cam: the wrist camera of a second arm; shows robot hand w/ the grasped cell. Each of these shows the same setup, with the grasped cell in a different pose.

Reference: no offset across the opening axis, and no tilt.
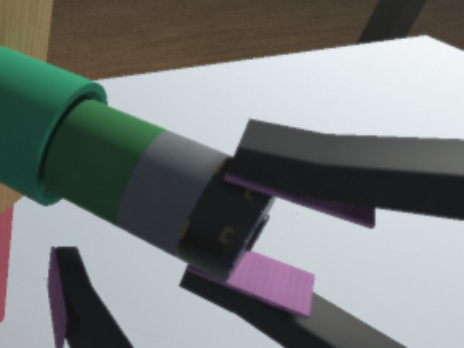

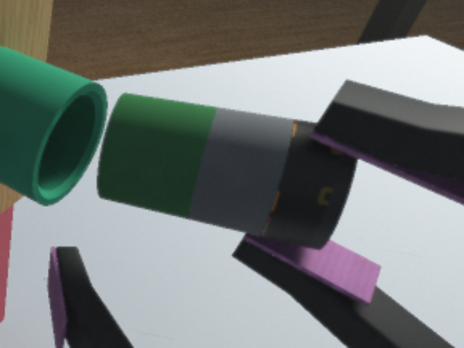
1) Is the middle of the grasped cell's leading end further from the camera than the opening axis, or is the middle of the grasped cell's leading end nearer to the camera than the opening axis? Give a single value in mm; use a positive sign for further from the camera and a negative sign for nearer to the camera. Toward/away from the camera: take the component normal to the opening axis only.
-4.2

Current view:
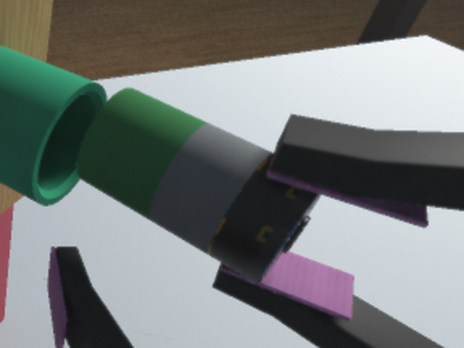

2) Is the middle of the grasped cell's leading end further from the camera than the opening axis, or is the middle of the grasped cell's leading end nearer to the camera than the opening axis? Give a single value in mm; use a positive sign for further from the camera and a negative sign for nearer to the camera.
2.0

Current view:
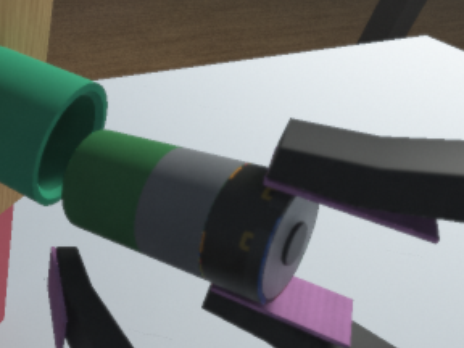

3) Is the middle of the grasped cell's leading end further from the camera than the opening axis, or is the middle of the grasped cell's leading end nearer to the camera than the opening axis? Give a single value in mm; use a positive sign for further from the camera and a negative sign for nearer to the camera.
1.2

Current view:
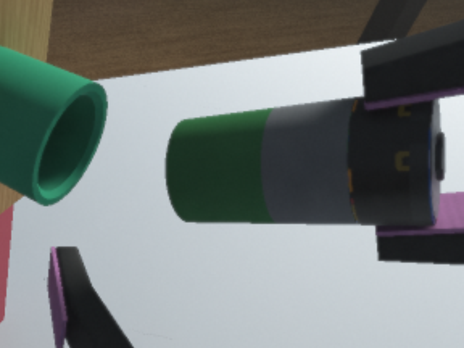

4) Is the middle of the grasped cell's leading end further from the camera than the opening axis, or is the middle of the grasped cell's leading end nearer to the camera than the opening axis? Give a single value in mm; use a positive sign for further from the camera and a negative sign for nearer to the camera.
13.1

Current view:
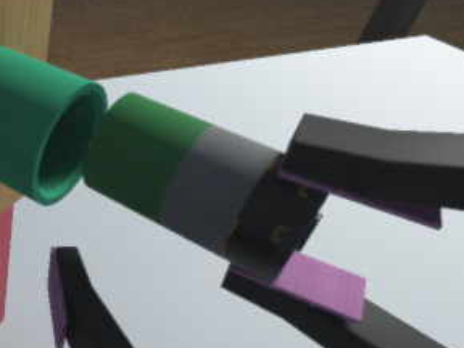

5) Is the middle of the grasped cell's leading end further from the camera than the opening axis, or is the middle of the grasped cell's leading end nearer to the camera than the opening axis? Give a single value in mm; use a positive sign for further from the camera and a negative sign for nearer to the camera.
1.4

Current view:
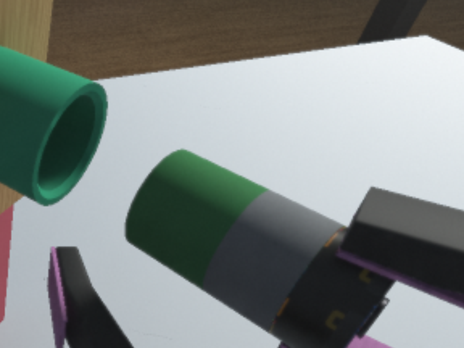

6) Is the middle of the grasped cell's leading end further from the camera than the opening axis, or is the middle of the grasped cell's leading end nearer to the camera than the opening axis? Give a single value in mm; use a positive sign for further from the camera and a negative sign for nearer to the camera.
2.1
